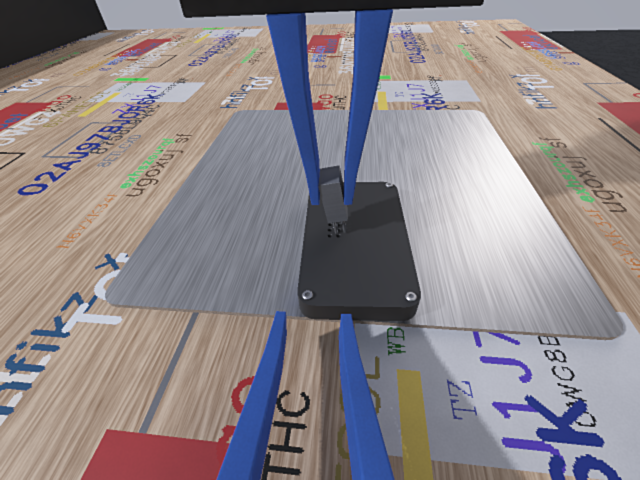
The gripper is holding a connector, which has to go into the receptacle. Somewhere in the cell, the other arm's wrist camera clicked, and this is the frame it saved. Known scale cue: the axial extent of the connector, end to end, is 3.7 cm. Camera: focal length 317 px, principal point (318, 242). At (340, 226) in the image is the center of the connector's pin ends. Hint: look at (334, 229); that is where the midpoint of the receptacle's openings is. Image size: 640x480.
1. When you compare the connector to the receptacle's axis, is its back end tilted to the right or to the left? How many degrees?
left, 10°
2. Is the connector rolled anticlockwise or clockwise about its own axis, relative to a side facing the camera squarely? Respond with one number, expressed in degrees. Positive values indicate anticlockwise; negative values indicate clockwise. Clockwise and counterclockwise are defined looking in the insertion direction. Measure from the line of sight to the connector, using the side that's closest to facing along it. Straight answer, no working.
-8
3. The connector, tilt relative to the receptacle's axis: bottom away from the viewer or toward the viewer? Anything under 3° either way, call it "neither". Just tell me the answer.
neither
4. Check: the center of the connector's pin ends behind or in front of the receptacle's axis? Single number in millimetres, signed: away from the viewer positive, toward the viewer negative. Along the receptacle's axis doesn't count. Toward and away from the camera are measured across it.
+2
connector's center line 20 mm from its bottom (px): (334, 199)
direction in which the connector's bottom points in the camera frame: [0.22, 0.70, 0.68]
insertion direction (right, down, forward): [0.04, 0.72, 0.69]
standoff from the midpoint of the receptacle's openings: 1 mm
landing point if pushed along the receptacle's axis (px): (340, 227)
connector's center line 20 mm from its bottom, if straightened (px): (341, 199)
